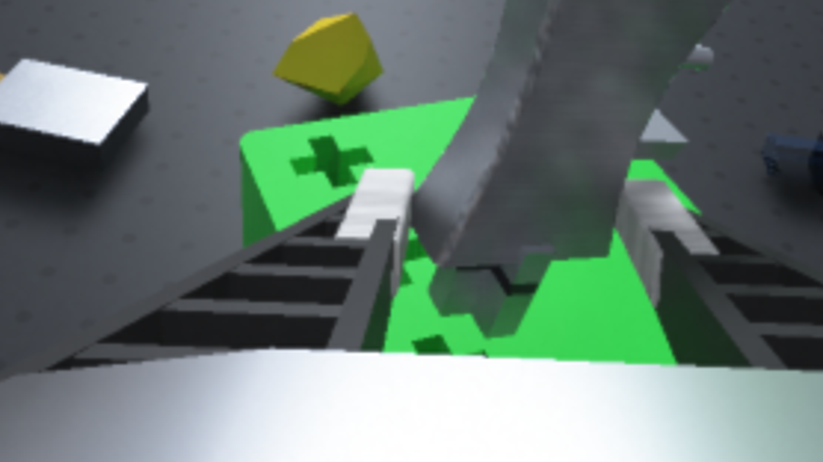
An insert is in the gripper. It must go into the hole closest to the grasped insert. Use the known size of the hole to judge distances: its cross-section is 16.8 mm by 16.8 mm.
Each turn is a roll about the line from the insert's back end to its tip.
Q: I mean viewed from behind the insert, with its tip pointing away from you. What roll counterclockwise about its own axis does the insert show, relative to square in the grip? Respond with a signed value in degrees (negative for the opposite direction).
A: 26.9

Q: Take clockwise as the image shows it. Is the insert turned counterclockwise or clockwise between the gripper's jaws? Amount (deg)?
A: 26.9 degrees counterclockwise

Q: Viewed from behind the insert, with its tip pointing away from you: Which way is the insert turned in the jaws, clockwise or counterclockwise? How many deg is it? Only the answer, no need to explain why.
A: 26.9 degrees counterclockwise

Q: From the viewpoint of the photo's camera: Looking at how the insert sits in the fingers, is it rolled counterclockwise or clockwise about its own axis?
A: Counterclockwise
